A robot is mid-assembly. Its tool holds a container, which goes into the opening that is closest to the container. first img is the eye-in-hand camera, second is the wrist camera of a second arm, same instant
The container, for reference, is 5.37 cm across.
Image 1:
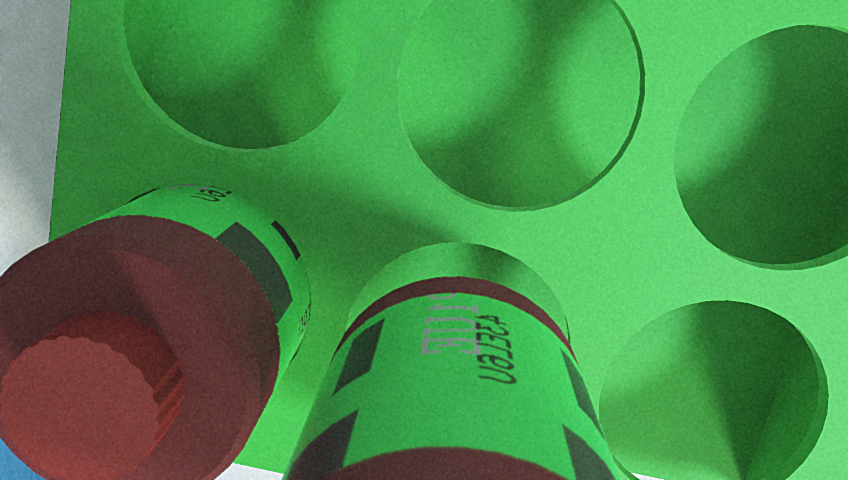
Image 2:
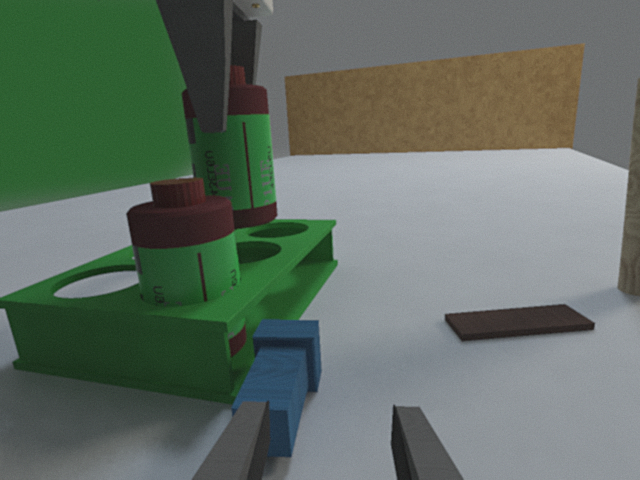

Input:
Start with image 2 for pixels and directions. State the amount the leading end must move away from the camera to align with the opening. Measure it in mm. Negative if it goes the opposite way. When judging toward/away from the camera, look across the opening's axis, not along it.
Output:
0.4
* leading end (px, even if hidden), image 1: (454, 394)
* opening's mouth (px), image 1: (456, 352)
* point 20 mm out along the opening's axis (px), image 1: (456, 388)
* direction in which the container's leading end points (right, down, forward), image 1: [0.04, -0.24, 0.97]
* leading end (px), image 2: (239, 220)
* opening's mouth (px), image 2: (243, 251)
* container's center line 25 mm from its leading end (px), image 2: (235, 185)
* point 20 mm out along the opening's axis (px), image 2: (240, 224)
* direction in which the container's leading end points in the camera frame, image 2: [0.06, 0.96, 0.28]
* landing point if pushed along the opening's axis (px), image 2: (243, 251)
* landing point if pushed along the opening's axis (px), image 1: (454, 351)
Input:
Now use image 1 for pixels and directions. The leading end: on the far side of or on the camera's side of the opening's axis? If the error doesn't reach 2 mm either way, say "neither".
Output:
neither
